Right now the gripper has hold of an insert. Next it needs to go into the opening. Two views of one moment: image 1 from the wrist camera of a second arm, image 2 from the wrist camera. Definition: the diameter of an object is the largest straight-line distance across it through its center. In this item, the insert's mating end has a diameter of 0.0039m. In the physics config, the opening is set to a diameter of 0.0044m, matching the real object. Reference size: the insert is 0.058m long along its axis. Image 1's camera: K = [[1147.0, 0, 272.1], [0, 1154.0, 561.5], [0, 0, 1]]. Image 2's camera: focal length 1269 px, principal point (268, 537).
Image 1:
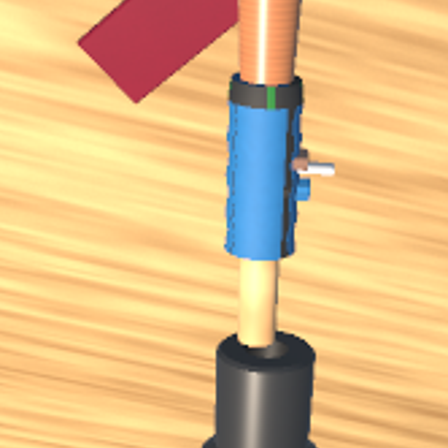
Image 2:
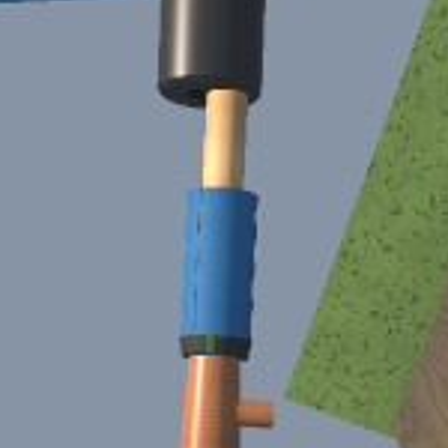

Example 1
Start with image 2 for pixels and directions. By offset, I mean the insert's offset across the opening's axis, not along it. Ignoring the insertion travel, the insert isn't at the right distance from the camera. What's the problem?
It's too close to the camera.
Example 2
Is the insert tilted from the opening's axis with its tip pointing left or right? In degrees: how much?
Right, 1 deg
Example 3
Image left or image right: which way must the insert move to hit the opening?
Image left
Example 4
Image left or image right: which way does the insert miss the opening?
Image right
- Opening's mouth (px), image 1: (266, 348)
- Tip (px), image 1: (256, 338)
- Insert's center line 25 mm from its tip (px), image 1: (266, 75)
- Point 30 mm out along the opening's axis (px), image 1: (282, 19)
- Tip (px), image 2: (227, 95)
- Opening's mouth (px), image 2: (209, 95)
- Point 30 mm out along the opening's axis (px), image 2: (197, 411)
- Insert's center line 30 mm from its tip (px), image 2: (212, 413)
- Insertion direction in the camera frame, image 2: [0.04, -1.00, -0.04]
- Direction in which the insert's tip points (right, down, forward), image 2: [0.05, -1.00, -0.04]
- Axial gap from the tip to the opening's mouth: 0.2 mm
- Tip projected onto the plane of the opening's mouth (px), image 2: (227, 93)
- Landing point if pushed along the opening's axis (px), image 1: (256, 340)
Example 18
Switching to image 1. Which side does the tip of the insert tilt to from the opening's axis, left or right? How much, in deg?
0 deg
